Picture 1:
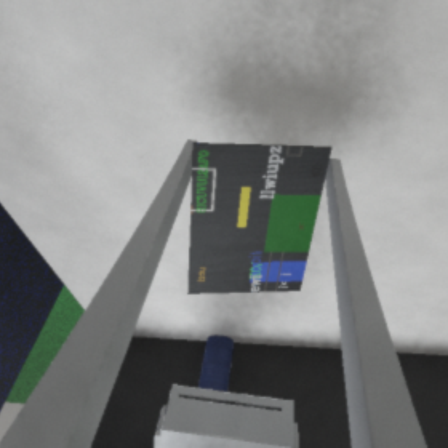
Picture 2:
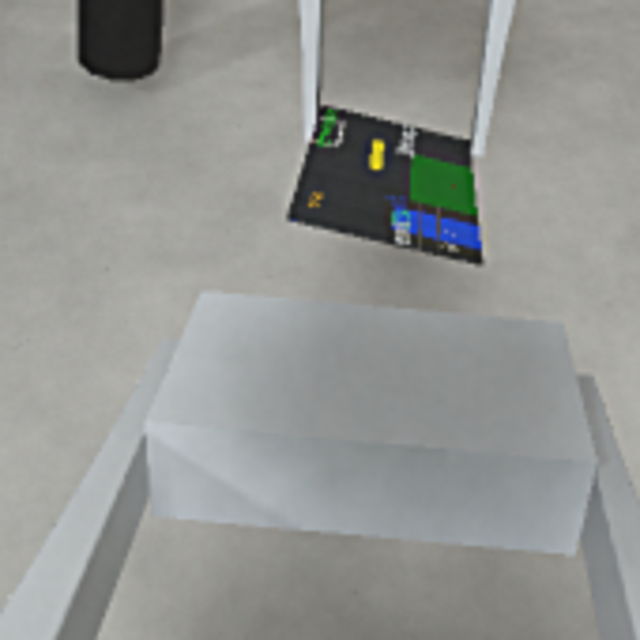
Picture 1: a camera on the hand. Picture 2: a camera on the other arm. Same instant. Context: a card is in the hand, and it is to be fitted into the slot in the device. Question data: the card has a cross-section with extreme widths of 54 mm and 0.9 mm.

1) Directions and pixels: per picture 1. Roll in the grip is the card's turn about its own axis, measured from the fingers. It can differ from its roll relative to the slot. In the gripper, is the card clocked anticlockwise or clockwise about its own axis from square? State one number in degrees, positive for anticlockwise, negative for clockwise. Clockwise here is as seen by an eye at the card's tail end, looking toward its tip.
9.5
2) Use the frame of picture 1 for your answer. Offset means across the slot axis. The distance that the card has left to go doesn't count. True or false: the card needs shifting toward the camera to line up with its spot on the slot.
True
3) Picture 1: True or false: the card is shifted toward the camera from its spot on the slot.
False
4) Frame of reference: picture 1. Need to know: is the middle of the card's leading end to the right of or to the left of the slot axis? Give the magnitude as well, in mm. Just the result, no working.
right, 0.4 mm
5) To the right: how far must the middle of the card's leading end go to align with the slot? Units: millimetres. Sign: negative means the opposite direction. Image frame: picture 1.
-0.4
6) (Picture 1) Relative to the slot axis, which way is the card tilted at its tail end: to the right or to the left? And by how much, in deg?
0.0°
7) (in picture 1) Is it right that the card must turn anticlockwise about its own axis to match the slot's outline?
no
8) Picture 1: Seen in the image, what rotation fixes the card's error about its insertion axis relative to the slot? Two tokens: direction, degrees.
clockwise 9.5
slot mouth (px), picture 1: (230, 402)
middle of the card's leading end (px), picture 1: (245, 292)
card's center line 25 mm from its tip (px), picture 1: (249, 255)
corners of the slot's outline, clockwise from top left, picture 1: (181, 394), (279, 407), (279, 410), (180, 397)
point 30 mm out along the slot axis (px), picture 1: (234, 369)
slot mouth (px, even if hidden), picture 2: (371, 366)
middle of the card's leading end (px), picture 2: (385, 242)
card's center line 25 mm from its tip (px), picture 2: (388, 200)
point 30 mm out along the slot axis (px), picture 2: (379, 282)
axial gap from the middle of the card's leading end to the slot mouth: 69.7 mm
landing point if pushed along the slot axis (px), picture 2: (369, 418)
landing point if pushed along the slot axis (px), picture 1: (234, 375)
